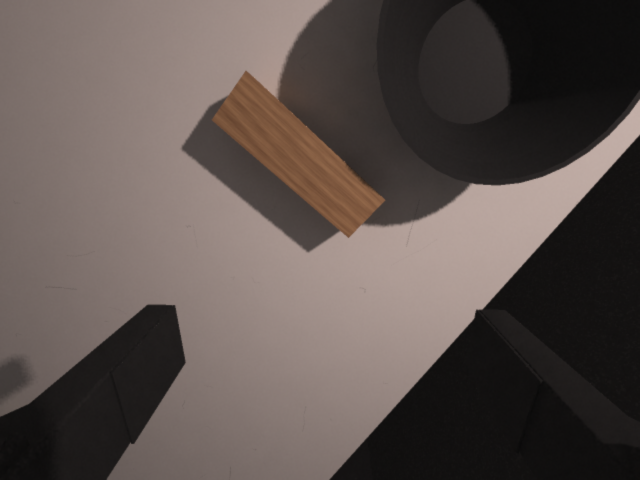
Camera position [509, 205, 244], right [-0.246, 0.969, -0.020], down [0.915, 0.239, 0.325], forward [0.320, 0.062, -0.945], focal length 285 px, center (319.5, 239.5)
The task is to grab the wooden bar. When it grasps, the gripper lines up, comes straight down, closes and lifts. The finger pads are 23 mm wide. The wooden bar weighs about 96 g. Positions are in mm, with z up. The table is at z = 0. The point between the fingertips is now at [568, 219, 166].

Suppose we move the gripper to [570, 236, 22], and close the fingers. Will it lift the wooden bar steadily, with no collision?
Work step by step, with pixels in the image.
Open fingertips: [286, 228] and [402, 229]
Their height above the table: 22 mm
Way in: clear.
The fingers overlap it by 8 mm from their tips.
They meet a corner or a slope.
That's too steep for friction to hold.
Answer: No.
